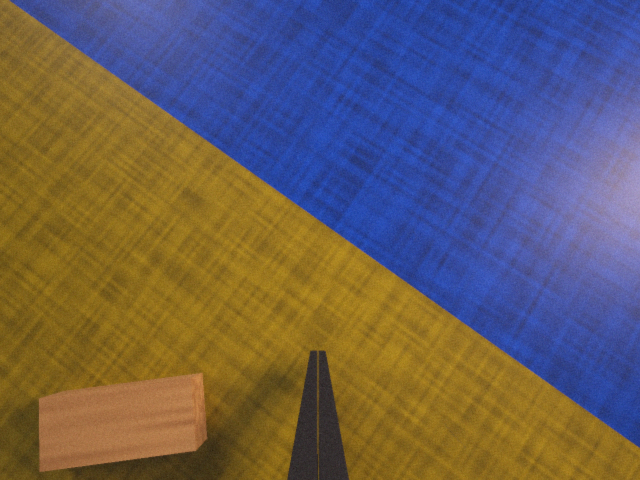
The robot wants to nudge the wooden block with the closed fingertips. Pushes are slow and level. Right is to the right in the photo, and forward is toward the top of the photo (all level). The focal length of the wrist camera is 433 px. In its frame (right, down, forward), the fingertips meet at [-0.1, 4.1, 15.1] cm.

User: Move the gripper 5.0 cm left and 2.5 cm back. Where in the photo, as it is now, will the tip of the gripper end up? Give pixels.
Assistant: [169, 433]

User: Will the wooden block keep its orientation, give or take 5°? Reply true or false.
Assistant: false

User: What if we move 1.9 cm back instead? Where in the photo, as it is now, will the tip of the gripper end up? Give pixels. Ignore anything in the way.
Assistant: [317, 415]
